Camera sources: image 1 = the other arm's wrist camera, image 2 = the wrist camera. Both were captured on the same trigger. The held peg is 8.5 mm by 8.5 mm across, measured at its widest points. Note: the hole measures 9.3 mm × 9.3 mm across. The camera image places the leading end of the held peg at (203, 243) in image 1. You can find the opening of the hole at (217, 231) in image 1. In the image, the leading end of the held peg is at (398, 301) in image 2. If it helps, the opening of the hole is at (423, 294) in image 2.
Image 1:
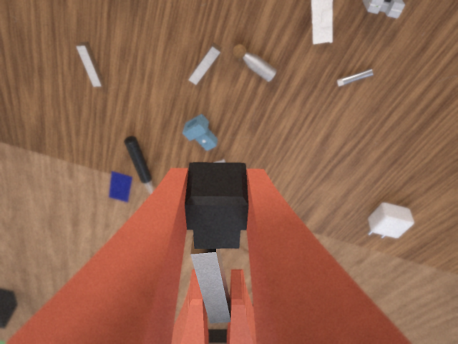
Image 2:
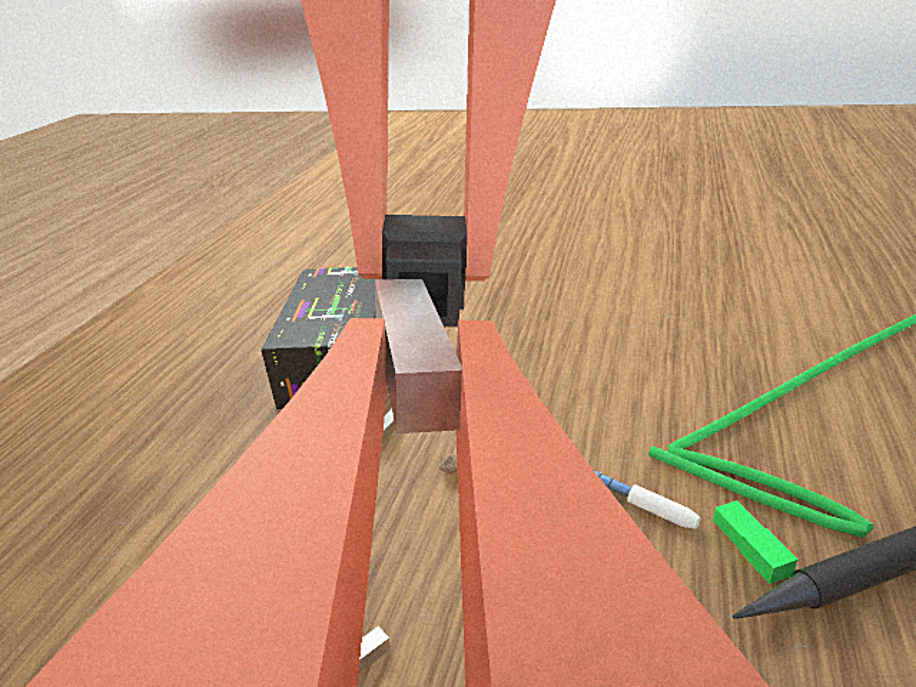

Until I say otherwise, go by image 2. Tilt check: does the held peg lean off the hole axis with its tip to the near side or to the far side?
Far side
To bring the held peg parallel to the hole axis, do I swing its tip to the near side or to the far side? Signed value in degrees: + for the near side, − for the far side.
+7
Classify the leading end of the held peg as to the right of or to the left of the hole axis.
Left
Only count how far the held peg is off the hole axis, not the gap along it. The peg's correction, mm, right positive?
4.5 mm
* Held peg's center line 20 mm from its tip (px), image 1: (212, 280)
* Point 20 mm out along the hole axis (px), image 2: (421, 344)
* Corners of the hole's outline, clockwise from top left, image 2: (398, 271), (448, 272), (446, 317), (399, 316)
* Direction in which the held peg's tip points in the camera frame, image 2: [-0.18, -0.36, 0.92]
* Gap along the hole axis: 5.4 mm
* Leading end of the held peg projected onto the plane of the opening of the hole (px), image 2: (399, 289)
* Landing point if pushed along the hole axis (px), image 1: (203, 233)
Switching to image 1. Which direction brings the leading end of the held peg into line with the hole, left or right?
Right
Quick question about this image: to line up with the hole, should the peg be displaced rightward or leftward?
It should be displaced rightward.
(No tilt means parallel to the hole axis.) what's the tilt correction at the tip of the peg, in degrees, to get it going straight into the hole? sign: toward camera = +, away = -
+7°
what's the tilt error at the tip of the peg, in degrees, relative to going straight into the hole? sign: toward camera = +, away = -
-7°
